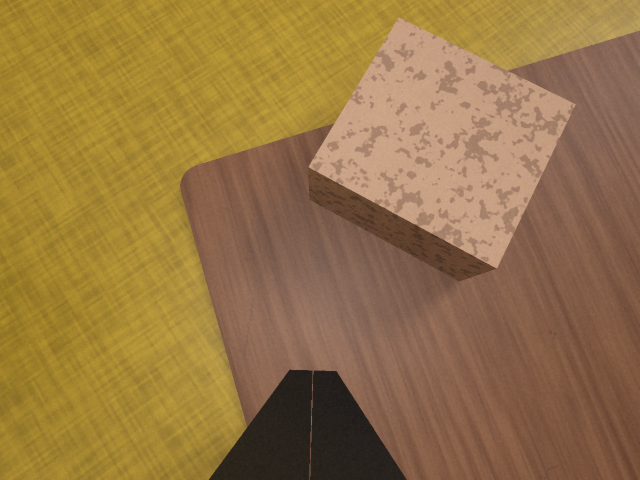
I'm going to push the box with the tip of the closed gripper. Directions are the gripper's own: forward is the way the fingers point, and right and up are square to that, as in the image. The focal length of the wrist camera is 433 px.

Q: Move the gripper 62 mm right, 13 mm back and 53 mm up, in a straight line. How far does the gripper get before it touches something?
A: All the way

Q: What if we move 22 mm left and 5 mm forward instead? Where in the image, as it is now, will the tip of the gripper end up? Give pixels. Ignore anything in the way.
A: (238, 365)

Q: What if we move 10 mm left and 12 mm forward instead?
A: (281, 354)

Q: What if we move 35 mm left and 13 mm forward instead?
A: (199, 349)

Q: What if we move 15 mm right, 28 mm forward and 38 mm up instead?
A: (365, 222)
